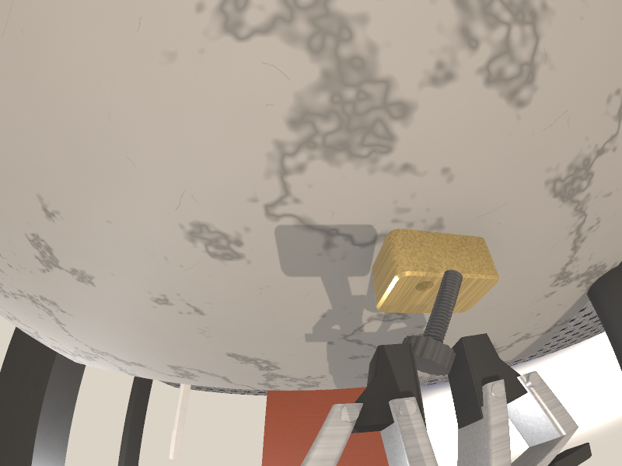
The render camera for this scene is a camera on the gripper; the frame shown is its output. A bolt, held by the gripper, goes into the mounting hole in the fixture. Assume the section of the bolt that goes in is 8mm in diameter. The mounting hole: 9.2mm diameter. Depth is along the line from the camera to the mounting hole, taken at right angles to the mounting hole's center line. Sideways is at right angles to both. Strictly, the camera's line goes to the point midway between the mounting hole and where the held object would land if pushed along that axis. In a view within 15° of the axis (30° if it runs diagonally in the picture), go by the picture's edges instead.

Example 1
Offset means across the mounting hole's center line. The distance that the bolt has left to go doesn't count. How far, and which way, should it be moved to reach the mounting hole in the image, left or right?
13.3 mm left

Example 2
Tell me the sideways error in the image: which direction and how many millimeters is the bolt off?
Right, 13.3 mm

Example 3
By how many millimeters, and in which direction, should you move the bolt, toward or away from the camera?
23.0 mm away from the camera

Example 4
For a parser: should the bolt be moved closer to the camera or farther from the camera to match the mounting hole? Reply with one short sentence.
It should be moved farther from the camera.

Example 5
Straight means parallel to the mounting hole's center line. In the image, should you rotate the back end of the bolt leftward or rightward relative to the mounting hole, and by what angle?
Rightward, 28°

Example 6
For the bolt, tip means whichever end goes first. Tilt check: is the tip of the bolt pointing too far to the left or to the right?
right
